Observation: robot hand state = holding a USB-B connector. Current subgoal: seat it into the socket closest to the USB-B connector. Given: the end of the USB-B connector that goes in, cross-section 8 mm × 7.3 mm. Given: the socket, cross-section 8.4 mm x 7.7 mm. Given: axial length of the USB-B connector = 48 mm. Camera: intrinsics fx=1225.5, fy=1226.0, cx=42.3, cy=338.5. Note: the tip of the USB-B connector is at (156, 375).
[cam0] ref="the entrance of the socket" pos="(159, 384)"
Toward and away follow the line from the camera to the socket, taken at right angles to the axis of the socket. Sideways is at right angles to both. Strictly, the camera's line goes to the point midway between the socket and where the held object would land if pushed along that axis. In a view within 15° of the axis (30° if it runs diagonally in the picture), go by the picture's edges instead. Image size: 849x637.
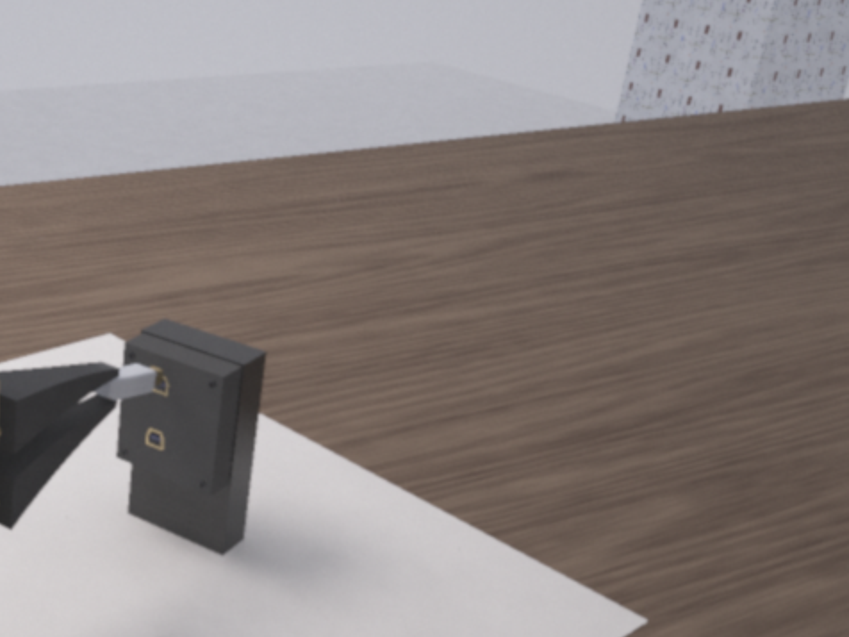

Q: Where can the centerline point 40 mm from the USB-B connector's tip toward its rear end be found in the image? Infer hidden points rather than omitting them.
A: (111, 385)

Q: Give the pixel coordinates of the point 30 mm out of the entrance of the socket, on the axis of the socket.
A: (125, 403)

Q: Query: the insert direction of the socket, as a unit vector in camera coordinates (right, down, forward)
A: [0.63, -0.29, 0.72]

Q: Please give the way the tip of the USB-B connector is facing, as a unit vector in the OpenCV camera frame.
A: [0.61, -0.10, 0.78]

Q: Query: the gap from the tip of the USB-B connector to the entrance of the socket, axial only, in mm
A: 5.7 mm

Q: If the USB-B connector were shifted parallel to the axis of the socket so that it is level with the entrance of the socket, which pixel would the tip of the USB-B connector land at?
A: (163, 371)

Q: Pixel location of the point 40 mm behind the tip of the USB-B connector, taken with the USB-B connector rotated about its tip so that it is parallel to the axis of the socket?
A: (109, 400)

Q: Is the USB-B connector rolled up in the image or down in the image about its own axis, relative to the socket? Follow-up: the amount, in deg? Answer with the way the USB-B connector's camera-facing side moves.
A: Can't tell exactly from this view: probably between 15° up and 20° down. I'd look again from closer, or from another side.

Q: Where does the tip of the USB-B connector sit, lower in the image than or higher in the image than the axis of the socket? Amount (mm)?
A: higher, 4.7 mm

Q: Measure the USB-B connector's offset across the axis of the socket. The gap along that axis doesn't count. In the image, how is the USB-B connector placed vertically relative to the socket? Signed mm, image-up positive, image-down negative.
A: +4.7 mm

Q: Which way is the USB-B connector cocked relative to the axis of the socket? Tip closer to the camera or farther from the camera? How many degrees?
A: farther, 8°

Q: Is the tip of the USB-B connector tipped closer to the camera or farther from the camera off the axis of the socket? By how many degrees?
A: farther, 8°

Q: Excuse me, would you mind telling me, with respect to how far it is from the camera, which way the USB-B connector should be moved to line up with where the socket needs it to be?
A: Farther from the camera

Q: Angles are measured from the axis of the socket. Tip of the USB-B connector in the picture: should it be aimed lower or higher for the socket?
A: higher

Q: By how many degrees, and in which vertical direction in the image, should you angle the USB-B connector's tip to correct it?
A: 9° up
